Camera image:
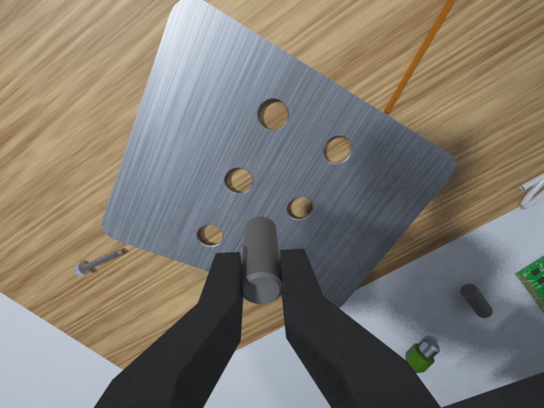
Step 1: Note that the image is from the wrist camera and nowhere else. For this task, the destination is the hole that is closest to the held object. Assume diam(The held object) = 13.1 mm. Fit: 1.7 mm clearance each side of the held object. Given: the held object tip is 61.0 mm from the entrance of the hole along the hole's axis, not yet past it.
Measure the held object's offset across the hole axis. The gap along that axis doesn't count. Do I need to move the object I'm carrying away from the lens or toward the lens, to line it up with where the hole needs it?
I need to move it away from the lens.
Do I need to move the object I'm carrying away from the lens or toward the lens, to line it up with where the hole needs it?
I need to move it away from the lens.
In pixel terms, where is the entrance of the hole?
(238, 181)
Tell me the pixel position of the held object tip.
(260, 228)
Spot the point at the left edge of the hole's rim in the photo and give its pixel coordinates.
(224, 181)
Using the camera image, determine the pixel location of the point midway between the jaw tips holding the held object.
(261, 270)
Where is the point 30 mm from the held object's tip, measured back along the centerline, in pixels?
(261, 279)
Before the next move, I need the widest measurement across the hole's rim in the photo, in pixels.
28 px
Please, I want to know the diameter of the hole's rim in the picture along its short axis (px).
25 px
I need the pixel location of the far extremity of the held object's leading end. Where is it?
(260, 239)
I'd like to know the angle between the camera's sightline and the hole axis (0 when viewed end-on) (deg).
23 degrees
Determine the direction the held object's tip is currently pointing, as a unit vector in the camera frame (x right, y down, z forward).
[-0.05, -0.46, 0.89]
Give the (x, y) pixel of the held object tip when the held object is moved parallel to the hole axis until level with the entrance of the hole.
(254, 174)
